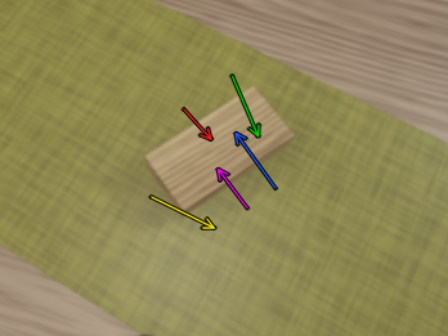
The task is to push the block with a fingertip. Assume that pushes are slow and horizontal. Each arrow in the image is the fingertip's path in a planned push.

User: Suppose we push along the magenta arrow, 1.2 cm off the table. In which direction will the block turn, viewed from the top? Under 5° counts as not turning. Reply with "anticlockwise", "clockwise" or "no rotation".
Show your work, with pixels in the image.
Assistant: The push goes from (247, 208) to (218, 169).
In the image, it goes mostly up.
The center of mass is at (218, 151).
The push's line passes left of the center of mass.
Pushing up, left of the center of mass, turns it clockwise.
Answer: clockwise
